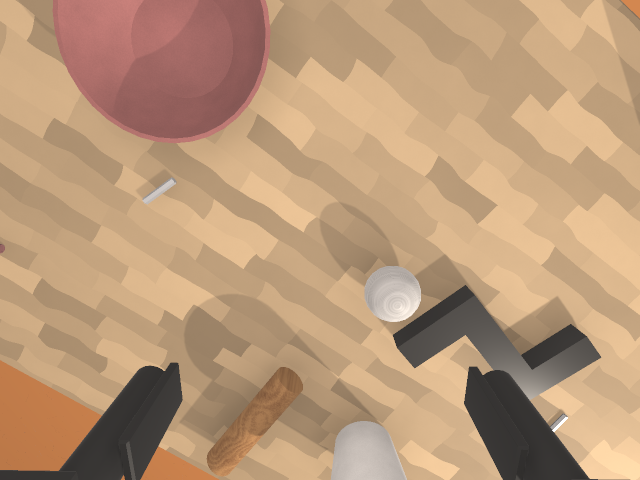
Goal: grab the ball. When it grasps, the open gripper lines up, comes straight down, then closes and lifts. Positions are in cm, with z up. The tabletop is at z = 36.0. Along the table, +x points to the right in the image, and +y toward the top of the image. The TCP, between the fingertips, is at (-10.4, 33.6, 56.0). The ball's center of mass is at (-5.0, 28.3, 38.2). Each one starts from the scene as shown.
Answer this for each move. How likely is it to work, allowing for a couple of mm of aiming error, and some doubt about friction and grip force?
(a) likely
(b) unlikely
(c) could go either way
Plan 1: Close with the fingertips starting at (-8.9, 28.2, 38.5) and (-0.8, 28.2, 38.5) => a
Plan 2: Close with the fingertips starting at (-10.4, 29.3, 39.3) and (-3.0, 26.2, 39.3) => c
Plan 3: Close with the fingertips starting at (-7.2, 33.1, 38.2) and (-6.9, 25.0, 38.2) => b
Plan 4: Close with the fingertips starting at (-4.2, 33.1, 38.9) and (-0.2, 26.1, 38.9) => b
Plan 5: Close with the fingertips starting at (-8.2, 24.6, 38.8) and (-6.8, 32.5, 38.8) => b
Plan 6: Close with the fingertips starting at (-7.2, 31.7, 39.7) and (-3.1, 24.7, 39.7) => b
